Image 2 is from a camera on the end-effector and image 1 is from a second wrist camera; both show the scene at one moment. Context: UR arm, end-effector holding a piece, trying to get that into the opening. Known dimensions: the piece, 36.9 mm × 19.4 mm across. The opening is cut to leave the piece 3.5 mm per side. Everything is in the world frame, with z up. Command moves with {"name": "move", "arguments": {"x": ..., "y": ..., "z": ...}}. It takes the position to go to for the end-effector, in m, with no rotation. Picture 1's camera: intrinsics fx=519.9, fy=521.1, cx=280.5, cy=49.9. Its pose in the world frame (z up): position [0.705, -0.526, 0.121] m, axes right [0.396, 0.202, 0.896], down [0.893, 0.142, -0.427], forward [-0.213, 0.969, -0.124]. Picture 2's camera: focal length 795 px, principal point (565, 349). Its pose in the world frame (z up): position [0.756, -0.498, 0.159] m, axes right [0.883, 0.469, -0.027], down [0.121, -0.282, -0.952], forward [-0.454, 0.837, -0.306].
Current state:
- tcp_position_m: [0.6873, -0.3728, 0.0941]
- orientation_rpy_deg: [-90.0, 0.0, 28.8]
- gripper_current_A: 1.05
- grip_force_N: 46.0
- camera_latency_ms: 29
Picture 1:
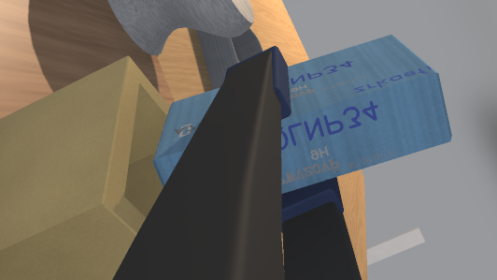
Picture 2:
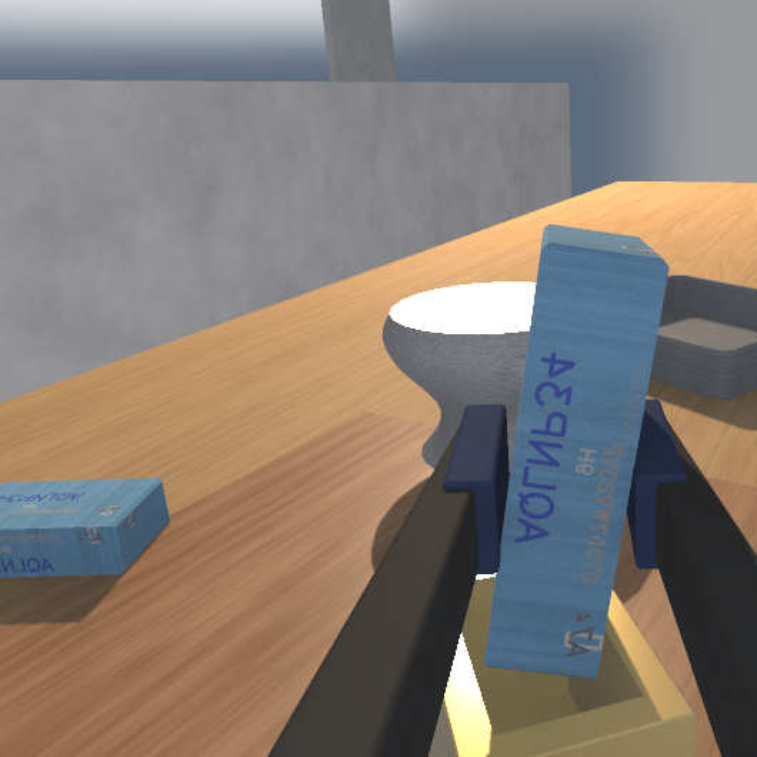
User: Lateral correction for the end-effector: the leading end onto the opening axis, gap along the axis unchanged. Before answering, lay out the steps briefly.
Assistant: Now at [0.6873, -0.3728, 0.0941]
Move by [-0.0002, -0.0022, 0.0000]
x: 0.6873 - 0.0002 = 0.6871
y: -0.3728 - 0.0022 = -0.3750
z: 0.0941 + 0.0000 = 0.0941
Final answer: {"name": "move", "arguments": {"x": 0.6871, "y": -0.3750, "z": 0.0941}}
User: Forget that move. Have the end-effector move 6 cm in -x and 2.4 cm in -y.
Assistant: {"name": "move", "arguments": {"x": 0.6273, "y": -0.3968, "z": 0.0941}}
